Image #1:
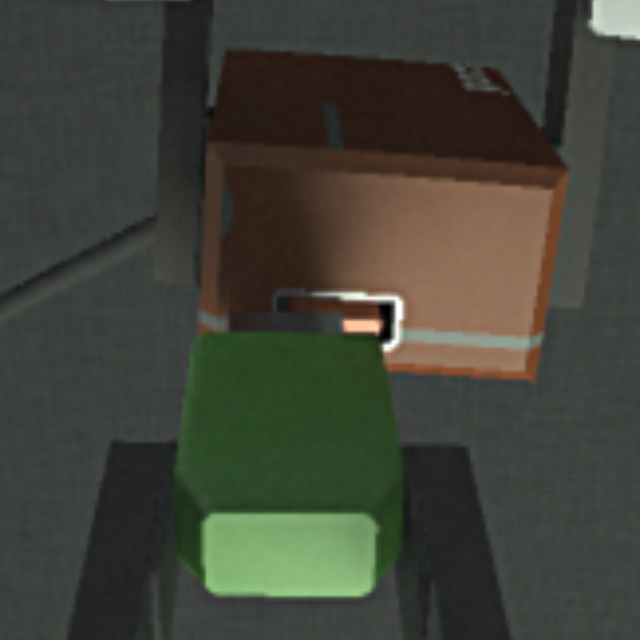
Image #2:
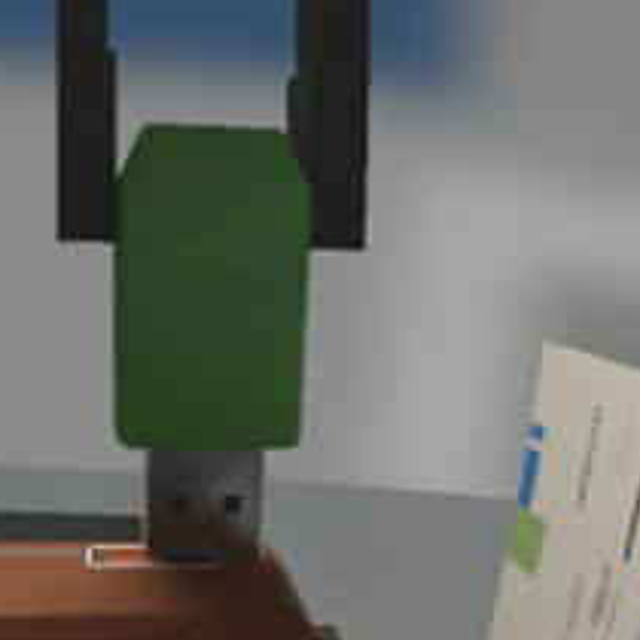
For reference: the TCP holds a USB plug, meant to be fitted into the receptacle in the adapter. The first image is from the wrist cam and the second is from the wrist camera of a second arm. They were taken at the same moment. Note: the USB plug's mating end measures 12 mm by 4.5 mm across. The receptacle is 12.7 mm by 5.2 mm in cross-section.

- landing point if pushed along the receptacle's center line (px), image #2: (201, 551)
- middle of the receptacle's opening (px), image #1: (335, 319)
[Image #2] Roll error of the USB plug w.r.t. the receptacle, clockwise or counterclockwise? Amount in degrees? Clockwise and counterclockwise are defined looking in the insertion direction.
counterclockwise, 3 degrees
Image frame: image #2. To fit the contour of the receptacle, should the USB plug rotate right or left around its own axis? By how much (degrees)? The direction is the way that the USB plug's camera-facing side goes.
left, 3 degrees
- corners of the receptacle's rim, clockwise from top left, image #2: (91, 548), (211, 549), (216, 565), (91, 564)
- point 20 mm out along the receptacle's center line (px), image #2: (155, 363)
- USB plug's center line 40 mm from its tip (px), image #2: (209, 160)
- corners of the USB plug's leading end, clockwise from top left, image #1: (228, 311), (343, 312), (342, 351), (228, 350)
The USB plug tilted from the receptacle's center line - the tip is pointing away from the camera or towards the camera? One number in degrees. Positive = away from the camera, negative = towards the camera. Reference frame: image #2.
1
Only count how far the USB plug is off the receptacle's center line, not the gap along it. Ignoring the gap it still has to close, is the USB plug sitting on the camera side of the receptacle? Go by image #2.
No
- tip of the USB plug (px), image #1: (285, 331)
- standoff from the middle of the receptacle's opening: 0 mm
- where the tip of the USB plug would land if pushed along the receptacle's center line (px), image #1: (285, 330)
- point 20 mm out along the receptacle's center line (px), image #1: (344, 407)
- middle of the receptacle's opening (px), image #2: (152, 556)
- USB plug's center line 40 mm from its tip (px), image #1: (289, 533)
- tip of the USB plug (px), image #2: (201, 549)
